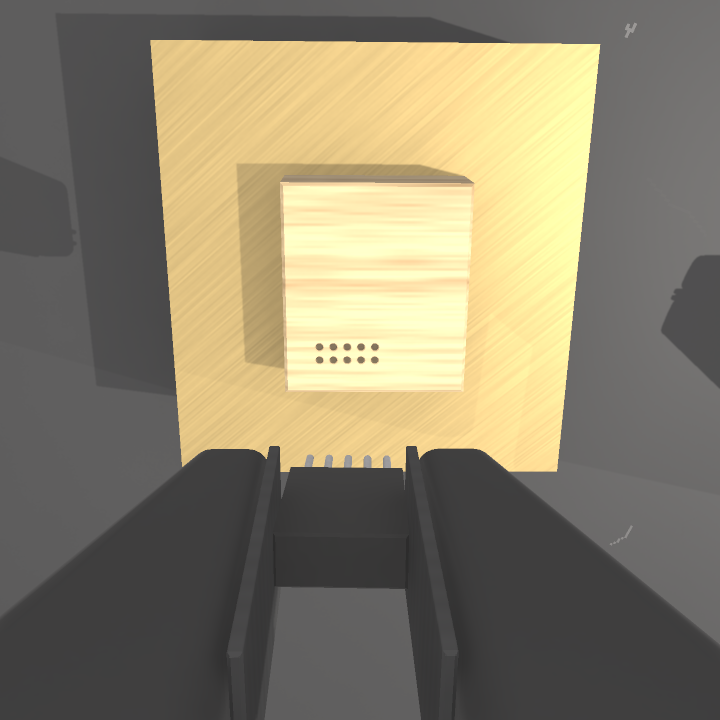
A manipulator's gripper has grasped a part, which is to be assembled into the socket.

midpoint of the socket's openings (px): x=347, y=353
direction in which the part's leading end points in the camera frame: [0.02, -0.23, 0.97]

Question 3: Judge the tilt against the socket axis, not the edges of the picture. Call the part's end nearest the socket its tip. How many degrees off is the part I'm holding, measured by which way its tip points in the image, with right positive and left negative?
2°

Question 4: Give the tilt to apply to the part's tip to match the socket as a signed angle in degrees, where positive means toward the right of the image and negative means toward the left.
-2°

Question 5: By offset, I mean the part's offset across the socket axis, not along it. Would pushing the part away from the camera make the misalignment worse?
Yes

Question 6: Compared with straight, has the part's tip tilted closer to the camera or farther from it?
Farther from the camera.

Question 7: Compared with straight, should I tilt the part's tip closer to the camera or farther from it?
Closer to the camera.
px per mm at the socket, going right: 5.5
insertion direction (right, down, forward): [-0.02, -0.33, 0.94]
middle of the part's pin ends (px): x=348, y=467
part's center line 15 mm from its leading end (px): x=344, y=515
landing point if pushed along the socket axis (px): x=347, y=362
